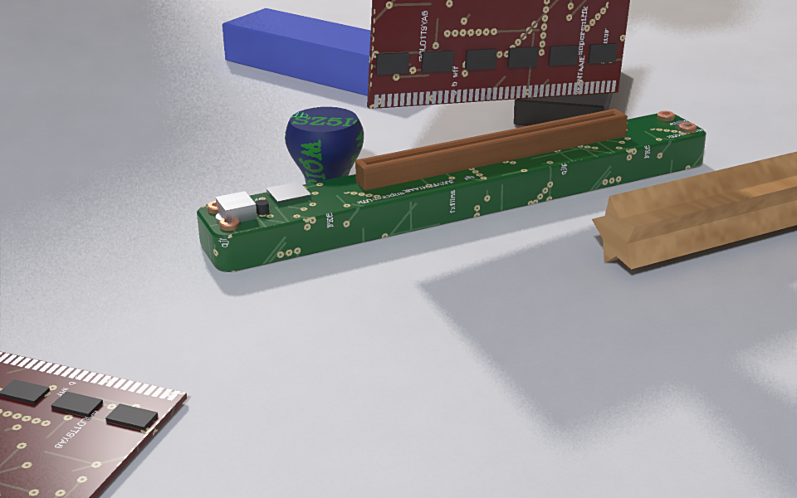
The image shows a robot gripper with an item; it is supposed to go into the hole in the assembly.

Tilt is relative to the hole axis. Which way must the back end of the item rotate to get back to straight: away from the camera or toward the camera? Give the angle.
Toward the camera, 6°
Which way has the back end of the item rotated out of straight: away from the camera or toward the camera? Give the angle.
Away from the camera, 6°
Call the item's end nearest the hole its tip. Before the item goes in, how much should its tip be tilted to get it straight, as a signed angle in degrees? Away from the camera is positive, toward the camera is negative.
+6°
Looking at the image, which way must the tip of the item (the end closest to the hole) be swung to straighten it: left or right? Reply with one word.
right
